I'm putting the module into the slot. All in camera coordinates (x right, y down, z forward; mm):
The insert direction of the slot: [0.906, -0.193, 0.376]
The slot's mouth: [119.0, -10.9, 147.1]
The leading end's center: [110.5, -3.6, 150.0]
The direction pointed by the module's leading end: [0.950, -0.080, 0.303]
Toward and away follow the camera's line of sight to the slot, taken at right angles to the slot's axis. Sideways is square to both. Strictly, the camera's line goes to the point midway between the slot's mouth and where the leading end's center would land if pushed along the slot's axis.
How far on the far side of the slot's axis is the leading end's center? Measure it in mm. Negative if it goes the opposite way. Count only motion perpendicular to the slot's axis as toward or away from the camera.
7.2

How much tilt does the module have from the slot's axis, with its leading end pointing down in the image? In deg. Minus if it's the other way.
8

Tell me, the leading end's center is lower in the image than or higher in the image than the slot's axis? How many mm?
4.1 mm lower

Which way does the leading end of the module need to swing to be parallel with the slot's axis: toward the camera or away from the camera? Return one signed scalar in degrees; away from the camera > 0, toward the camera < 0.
3
